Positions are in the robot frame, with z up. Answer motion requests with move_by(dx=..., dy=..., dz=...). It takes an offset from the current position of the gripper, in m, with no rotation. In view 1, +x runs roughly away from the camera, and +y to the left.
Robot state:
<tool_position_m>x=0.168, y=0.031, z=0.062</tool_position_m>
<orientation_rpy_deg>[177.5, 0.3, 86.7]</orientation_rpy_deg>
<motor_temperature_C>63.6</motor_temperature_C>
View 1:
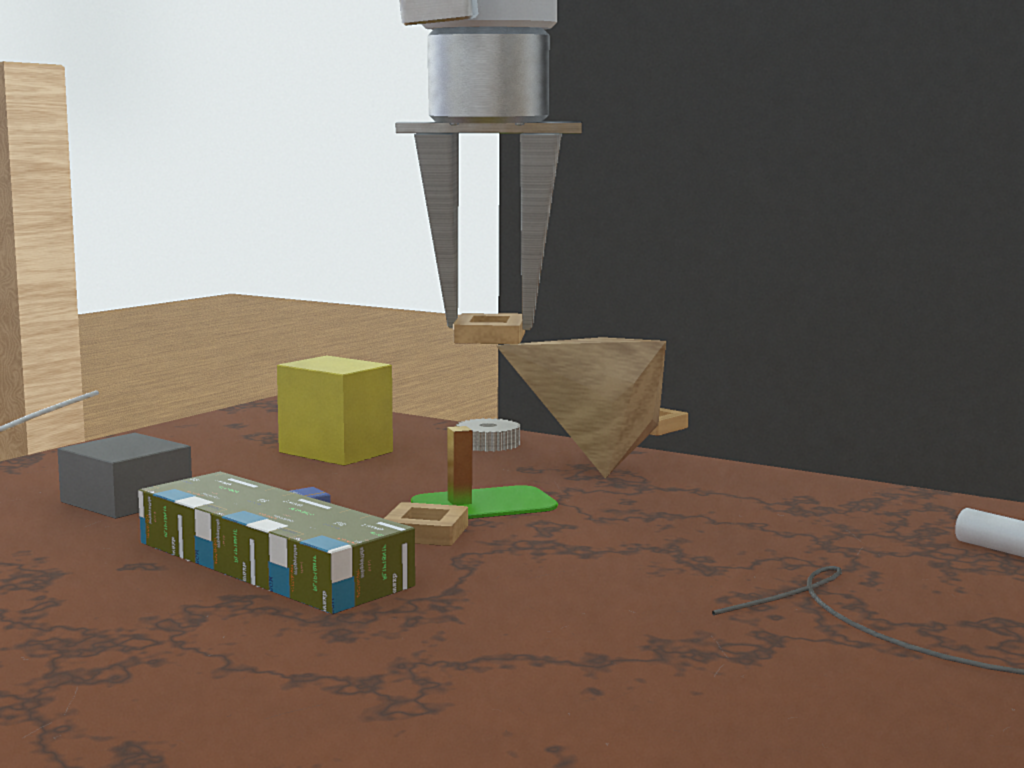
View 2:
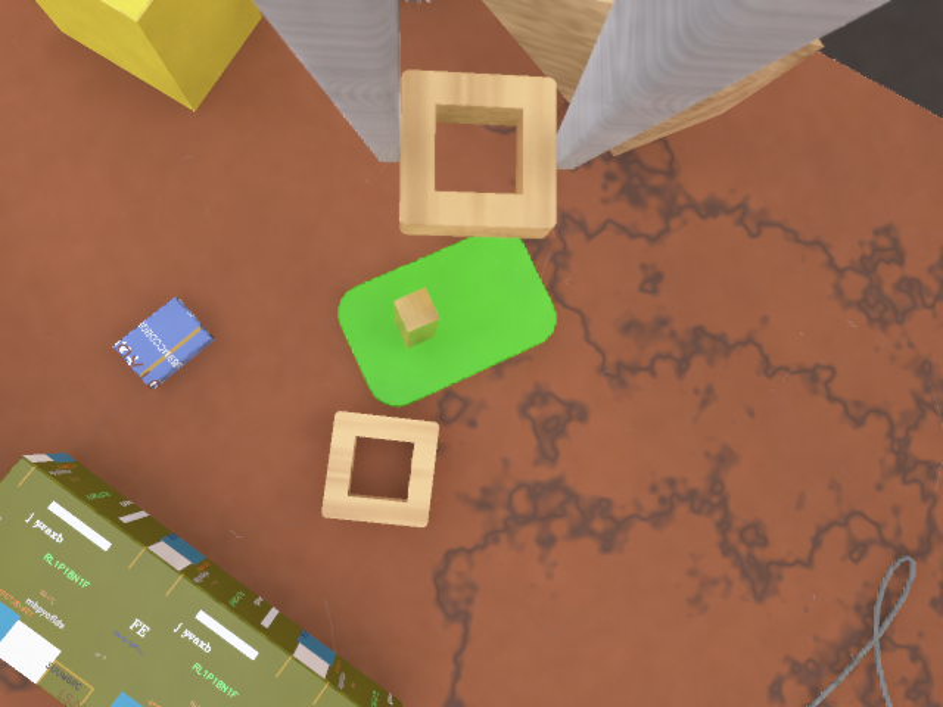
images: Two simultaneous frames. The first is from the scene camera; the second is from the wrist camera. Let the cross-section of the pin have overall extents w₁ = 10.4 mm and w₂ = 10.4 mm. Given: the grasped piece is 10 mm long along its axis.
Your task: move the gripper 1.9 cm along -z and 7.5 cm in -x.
move_by(dx=-0.075, dy=0.000, dz=-0.019)
